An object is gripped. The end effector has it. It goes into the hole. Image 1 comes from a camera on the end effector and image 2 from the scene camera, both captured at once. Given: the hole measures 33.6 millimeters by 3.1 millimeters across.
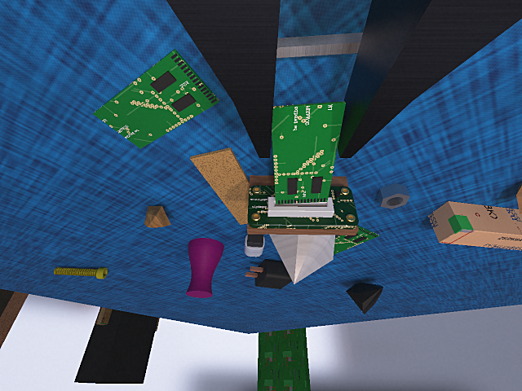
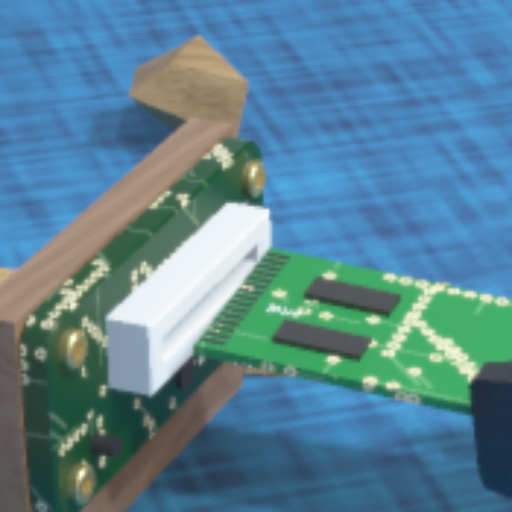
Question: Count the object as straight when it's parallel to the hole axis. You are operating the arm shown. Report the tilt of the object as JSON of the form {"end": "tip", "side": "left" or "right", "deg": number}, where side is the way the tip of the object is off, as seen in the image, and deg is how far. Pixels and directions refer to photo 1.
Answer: {"end": "tip", "side": "right", "deg": 6}
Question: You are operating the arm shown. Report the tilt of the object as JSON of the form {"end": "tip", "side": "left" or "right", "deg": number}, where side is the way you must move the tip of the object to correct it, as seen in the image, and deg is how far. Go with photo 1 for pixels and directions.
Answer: {"end": "tip", "side": "left", "deg": 6}
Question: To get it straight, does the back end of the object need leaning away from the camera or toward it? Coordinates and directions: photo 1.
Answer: Toward the camera
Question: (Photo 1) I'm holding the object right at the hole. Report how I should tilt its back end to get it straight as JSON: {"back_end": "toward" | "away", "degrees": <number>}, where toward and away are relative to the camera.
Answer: {"back_end": "toward", "degrees": 4}
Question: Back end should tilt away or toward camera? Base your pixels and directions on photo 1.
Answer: toward
